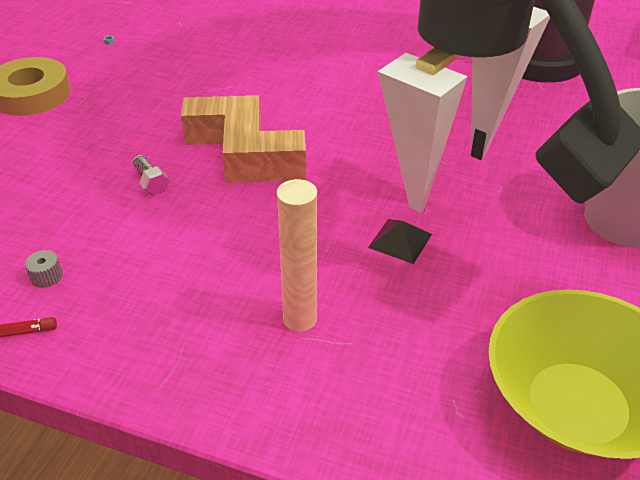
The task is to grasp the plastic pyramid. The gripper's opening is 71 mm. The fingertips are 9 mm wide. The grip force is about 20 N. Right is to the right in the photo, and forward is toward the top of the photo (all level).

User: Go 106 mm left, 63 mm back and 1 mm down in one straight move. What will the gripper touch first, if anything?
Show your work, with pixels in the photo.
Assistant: Path of the gripper's tip: (448, 182) to (292, 246)
Height above the table: 51 mm to 50 mm
After 65 mm, a finger hits the cylinder at (308, 181).
Answer: The cylinder
